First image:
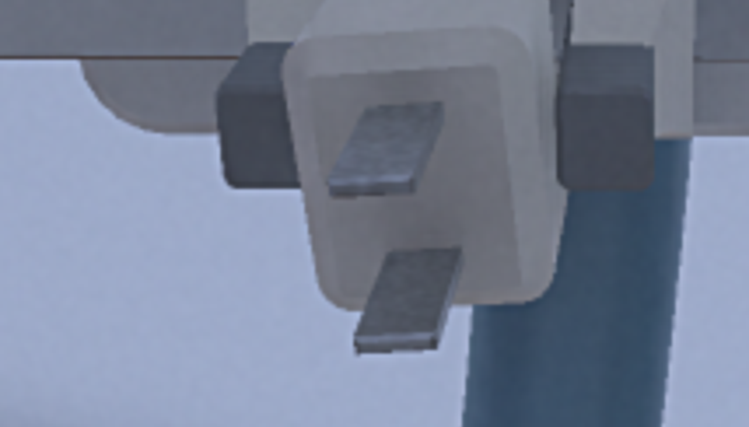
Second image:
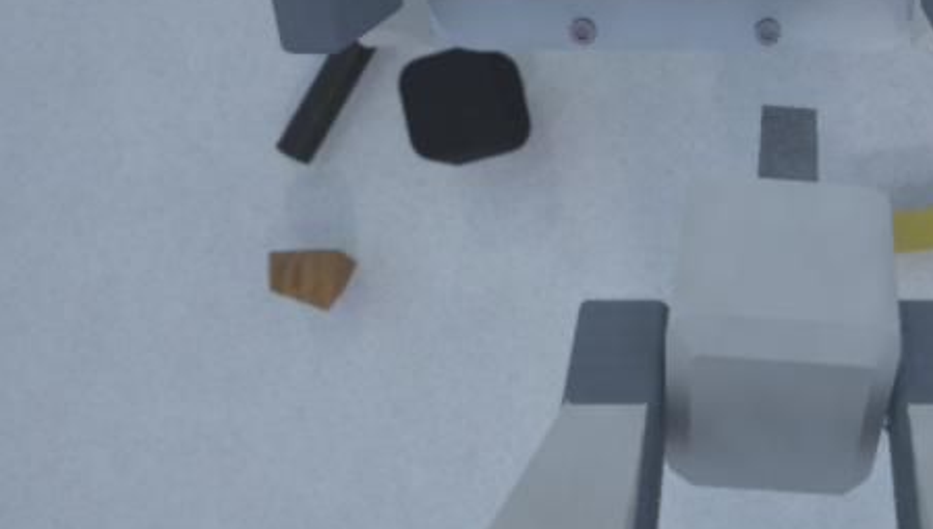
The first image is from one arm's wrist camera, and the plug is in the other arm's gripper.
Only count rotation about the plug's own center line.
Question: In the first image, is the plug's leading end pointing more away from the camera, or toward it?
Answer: Toward
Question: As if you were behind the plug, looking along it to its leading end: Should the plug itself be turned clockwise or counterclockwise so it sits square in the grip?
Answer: Counterclockwise
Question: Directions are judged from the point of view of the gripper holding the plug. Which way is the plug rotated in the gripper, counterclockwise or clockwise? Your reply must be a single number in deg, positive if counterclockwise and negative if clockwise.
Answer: -5
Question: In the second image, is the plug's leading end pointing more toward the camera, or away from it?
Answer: Away
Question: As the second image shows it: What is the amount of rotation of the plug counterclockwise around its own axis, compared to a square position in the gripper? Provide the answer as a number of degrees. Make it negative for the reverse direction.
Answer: -5
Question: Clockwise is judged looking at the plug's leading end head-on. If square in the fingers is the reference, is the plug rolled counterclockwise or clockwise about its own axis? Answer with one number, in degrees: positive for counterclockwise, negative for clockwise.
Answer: 5
